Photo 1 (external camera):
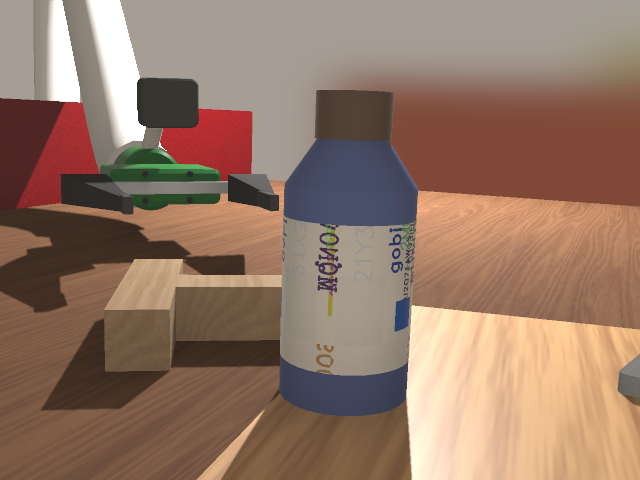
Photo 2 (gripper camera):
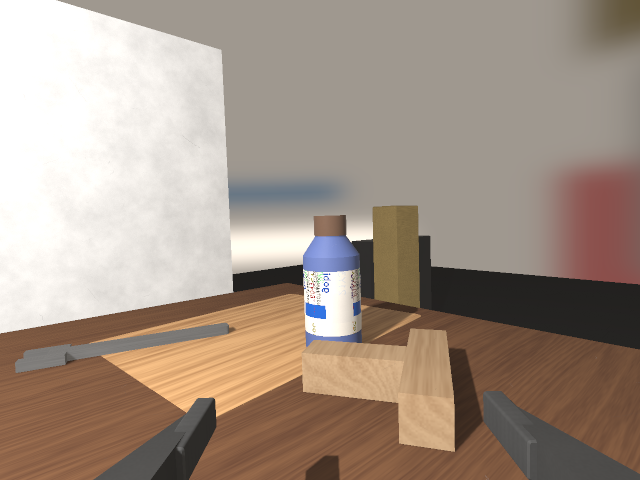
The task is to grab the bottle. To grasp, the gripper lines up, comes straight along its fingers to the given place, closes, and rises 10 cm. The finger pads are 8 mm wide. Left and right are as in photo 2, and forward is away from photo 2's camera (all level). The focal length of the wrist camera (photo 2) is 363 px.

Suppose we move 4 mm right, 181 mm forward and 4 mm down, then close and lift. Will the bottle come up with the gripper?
No.

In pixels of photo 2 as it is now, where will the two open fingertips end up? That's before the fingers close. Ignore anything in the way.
[284, 300] and [389, 296]

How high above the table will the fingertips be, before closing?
44 mm

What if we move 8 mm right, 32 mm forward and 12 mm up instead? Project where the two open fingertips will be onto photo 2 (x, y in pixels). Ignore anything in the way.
[255, 342] and [466, 337]

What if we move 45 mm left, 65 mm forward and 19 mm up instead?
[161, 310] and [333, 305]

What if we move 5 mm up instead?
[215, 398] and [482, 392]

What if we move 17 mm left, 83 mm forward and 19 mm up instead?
[225, 299] and [383, 295]

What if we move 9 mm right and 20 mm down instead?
[245, 469] and [509, 463]

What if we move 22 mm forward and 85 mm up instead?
[221, 163] and [454, 154]

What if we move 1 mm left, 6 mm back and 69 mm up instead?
[195, 201] and [485, 191]
